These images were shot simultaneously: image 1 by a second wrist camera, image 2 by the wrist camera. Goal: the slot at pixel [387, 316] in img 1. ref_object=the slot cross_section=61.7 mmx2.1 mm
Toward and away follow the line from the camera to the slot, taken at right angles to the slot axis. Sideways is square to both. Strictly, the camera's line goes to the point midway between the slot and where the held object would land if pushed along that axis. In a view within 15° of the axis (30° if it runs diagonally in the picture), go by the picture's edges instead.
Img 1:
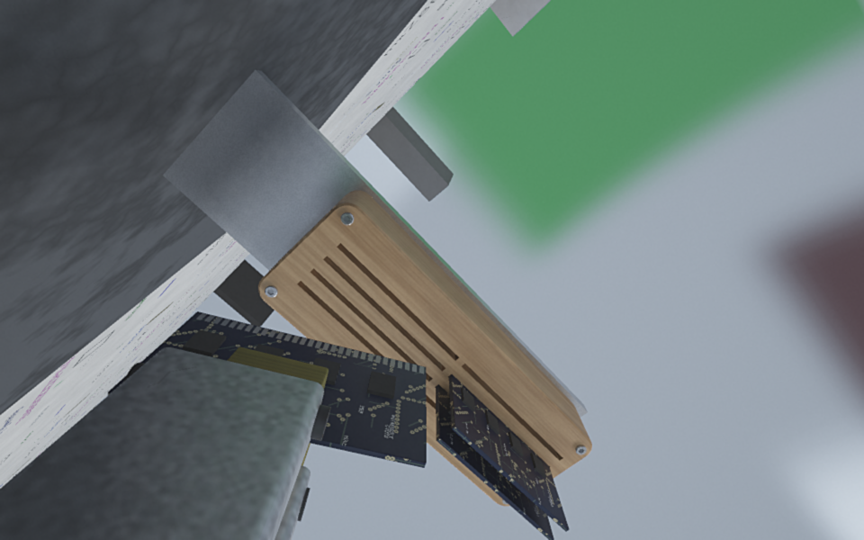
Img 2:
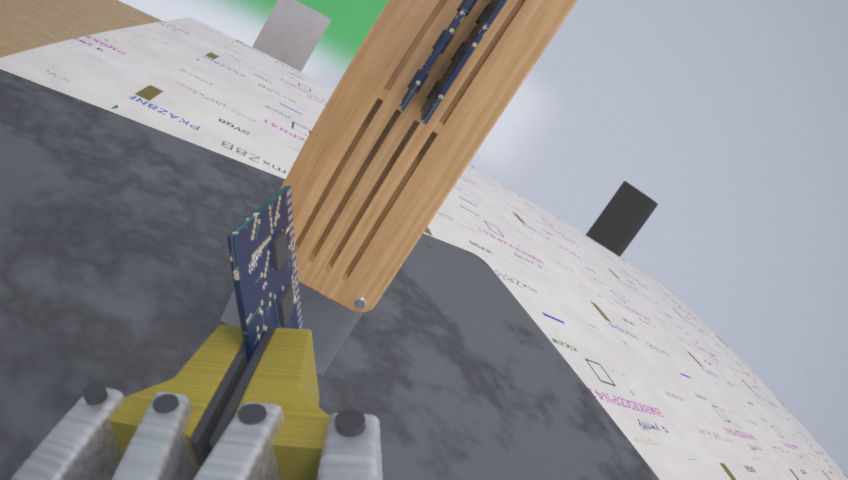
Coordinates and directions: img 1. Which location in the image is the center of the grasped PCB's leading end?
[314, 342]

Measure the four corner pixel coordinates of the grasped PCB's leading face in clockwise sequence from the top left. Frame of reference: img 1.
[201, 311], [422, 365], [420, 370], [200, 317]

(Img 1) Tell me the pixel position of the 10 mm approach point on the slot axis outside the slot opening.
[384, 329]

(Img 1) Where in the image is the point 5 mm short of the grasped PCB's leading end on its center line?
[310, 351]

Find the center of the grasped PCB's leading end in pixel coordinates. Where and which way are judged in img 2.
[297, 299]

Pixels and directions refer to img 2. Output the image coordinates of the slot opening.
[351, 189]

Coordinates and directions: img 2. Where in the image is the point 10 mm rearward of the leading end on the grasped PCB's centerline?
[287, 317]

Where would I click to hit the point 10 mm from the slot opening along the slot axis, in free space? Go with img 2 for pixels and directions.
[346, 197]

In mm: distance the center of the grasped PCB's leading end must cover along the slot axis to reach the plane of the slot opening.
44 mm

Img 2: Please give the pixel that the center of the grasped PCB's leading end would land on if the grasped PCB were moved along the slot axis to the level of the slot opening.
[327, 240]

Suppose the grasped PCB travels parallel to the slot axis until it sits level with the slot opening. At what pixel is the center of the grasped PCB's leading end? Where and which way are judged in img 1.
[344, 281]

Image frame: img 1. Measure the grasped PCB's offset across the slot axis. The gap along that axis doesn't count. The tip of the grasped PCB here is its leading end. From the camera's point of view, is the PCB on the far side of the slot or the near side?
The near side

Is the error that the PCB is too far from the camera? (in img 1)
No

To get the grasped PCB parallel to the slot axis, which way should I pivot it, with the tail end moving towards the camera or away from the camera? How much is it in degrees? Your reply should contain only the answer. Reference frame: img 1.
away, 1°

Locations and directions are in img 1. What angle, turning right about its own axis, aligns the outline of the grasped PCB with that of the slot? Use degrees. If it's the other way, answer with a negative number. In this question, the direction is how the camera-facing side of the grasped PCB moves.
31

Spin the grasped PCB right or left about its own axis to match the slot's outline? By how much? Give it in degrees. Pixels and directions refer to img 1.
right, 31°

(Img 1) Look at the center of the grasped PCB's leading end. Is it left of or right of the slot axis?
left

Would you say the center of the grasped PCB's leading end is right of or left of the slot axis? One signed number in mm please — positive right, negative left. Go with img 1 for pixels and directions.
-19
